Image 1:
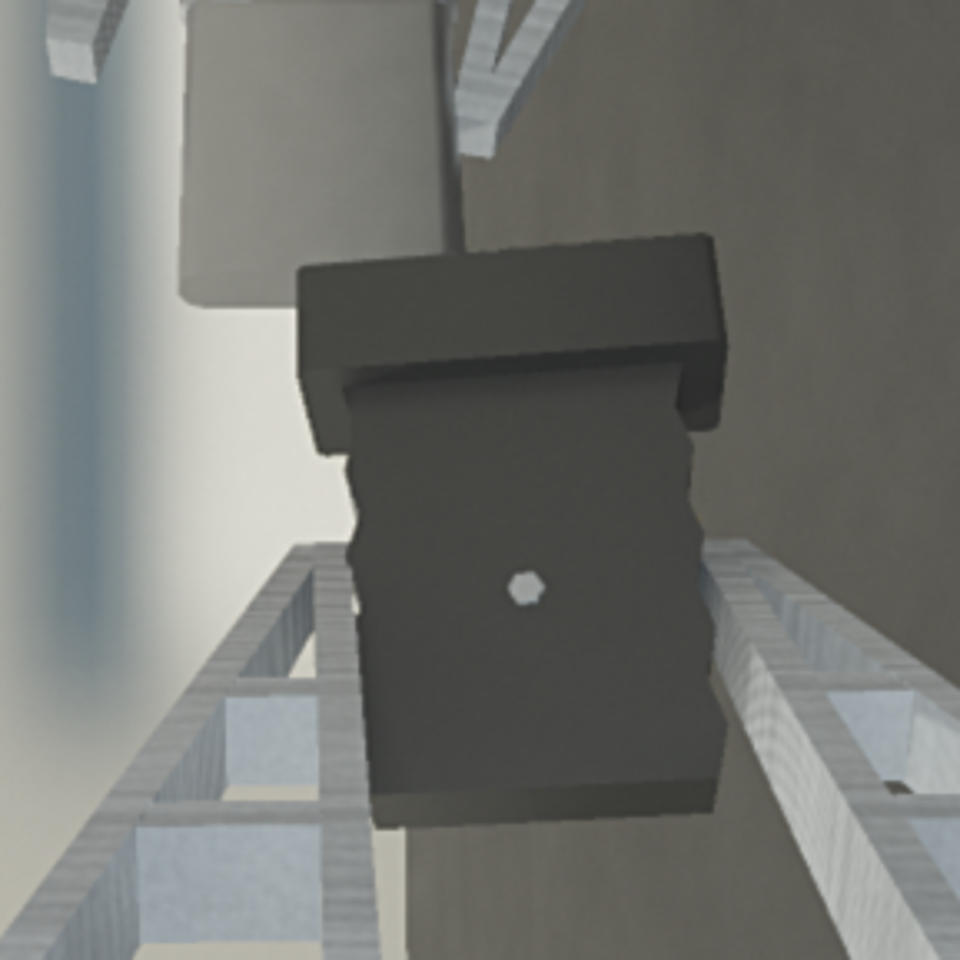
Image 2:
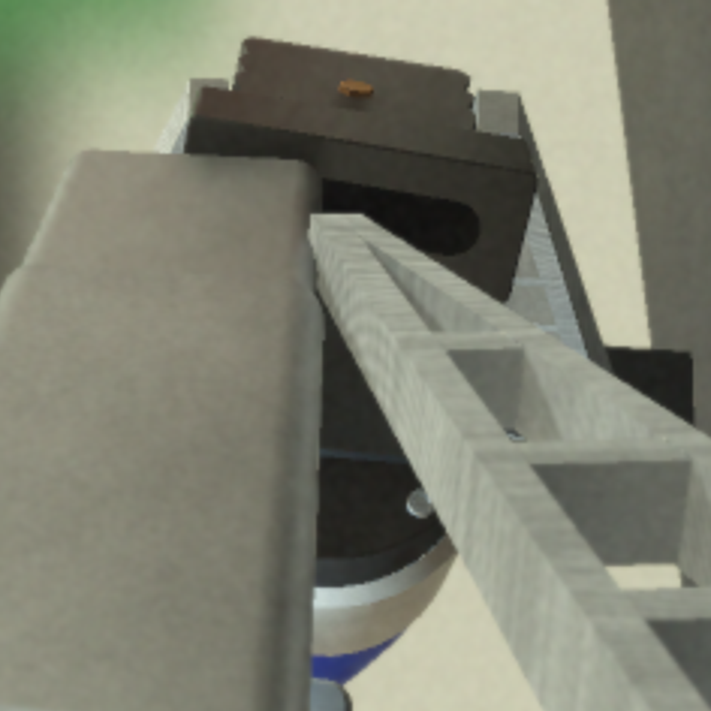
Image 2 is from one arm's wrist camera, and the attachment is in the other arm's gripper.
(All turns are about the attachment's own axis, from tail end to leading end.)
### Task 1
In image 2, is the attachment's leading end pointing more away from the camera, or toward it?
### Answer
toward
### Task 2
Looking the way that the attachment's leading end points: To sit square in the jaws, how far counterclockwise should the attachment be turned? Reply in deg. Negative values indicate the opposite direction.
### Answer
-7
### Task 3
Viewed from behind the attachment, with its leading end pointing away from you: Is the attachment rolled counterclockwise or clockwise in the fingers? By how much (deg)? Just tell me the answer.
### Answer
counterclockwise, 7°
